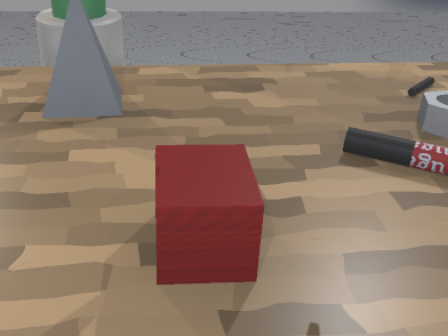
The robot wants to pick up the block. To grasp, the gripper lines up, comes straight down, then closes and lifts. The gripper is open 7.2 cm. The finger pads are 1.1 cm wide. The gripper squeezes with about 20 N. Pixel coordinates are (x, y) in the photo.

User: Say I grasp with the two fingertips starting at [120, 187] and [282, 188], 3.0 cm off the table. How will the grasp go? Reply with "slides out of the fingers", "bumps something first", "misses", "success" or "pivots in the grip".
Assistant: success
